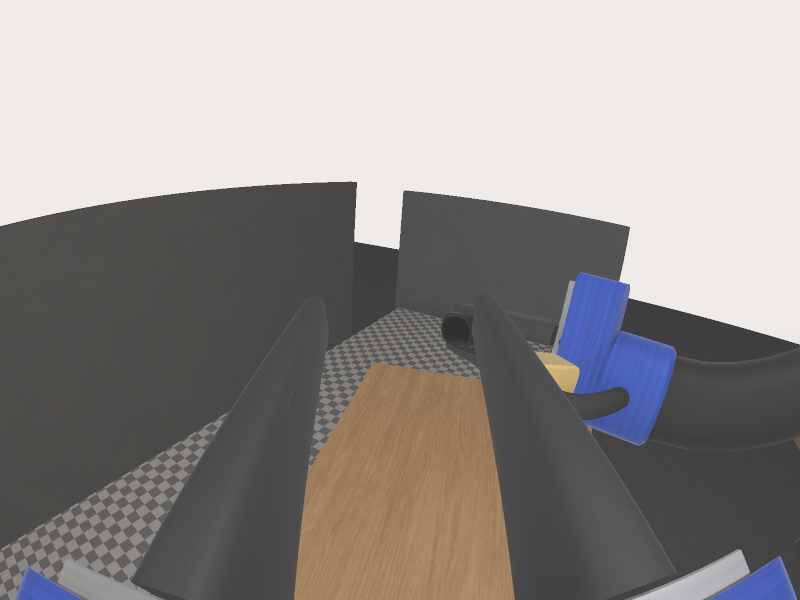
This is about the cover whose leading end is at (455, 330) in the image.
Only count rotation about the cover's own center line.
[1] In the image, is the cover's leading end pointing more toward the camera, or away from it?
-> toward
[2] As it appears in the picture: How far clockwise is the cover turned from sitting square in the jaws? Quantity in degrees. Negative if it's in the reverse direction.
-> +1
